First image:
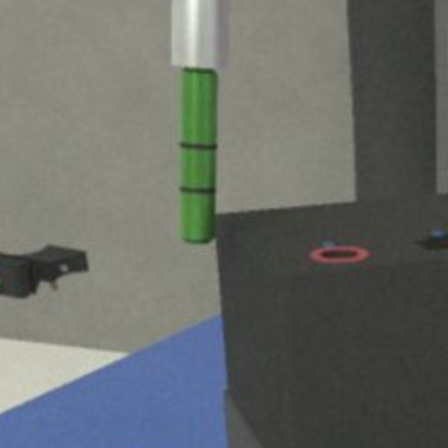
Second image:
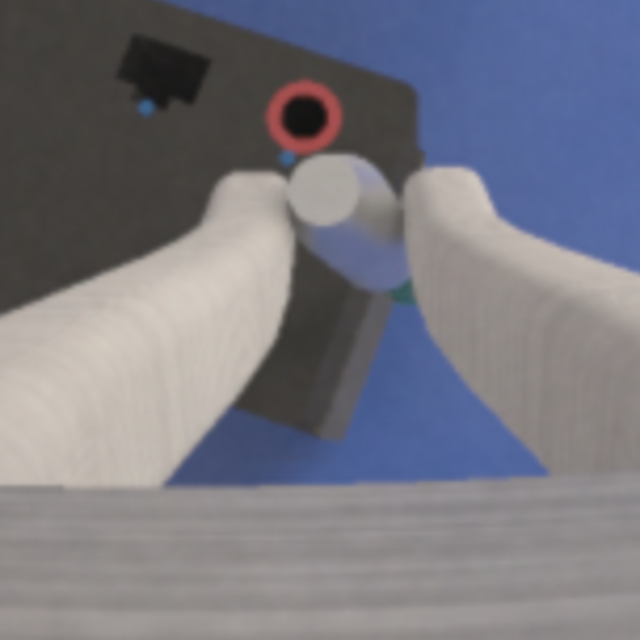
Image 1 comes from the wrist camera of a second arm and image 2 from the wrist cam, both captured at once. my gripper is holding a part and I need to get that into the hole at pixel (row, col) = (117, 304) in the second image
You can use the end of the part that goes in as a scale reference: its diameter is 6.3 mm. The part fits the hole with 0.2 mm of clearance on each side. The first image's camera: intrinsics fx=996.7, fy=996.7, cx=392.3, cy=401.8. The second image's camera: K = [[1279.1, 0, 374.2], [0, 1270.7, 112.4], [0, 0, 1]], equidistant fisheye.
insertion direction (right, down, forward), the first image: [0.01, 0.92, 0.40]
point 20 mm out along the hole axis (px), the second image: (290, 75)
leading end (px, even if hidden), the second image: (410, 283)

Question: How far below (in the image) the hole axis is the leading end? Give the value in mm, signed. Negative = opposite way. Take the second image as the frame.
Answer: 23.1

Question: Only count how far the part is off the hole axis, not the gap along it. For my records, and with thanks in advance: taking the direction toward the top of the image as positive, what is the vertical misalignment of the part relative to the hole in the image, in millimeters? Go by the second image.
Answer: -23.1 mm

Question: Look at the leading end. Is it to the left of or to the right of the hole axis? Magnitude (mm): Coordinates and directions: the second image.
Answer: right, 14.4 mm

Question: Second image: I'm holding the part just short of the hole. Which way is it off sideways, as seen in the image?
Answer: Right.
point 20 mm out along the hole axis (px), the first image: (335, 136)
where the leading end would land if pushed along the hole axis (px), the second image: (410, 283)

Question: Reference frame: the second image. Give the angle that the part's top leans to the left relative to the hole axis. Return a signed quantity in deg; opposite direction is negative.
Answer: 7

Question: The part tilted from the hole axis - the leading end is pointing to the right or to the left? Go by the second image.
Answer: right
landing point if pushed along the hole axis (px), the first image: (197, 244)
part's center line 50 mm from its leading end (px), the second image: (347, 215)
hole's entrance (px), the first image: (339, 254)
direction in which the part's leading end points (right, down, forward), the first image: [-0.08, 0.94, 0.32]
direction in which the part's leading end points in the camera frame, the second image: [0.15, 0.26, 0.96]
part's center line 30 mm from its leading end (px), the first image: (199, 67)
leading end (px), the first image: (197, 242)

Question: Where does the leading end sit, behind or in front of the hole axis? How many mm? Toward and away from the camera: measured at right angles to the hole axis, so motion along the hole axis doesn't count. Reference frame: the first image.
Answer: behind, 11.3 mm

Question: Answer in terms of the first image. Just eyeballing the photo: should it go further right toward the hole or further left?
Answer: It should go further right.
